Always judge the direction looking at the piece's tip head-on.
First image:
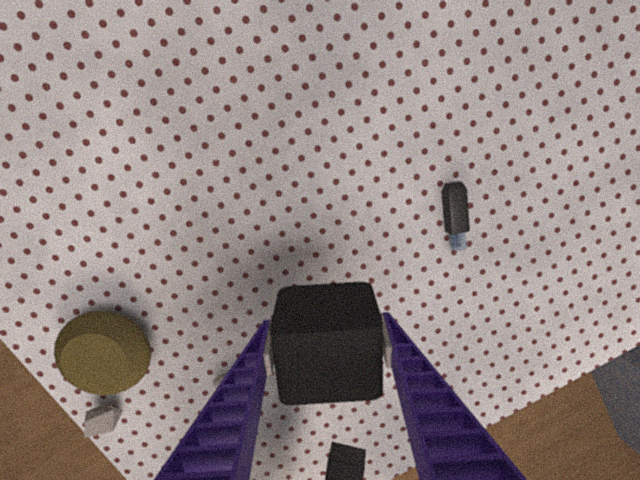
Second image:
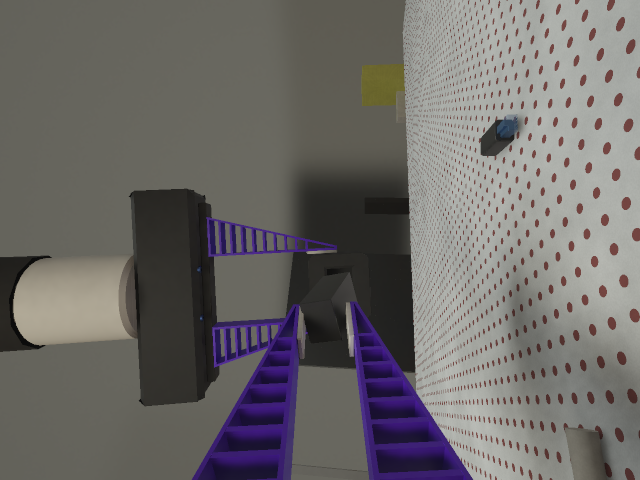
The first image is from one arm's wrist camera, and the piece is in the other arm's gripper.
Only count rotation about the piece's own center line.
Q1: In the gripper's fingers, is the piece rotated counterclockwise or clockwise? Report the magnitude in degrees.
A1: Clockwise, 12.2°
